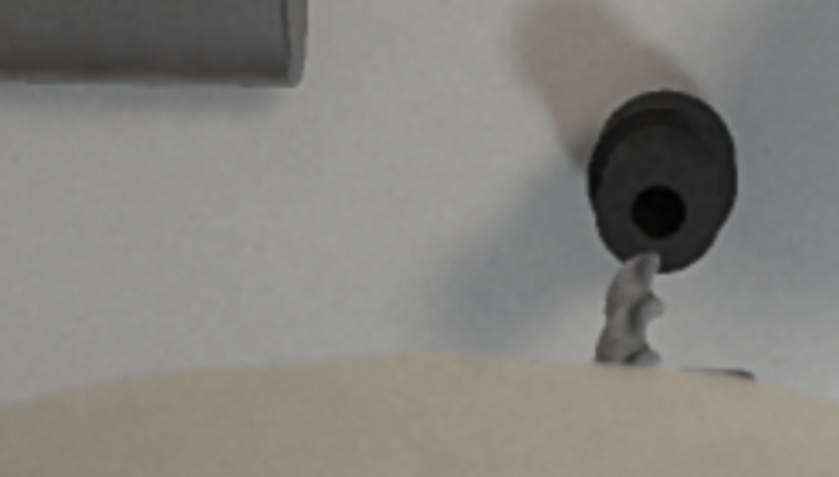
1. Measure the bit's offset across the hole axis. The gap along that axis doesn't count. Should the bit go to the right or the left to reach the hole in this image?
The right
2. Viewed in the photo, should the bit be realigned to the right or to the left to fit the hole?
Right
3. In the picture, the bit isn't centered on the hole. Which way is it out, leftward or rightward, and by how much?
Leftward, 1 mm
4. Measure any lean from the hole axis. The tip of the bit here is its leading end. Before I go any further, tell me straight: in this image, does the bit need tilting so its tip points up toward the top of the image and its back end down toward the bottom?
No
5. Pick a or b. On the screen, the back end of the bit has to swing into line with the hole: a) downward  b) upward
b
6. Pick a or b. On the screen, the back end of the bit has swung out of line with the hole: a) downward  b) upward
a
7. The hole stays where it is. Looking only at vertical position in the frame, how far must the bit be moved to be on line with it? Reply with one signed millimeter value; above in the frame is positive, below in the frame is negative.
+1 mm
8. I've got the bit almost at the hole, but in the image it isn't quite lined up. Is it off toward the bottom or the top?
bottom
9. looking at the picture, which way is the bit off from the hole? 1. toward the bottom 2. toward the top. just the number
1
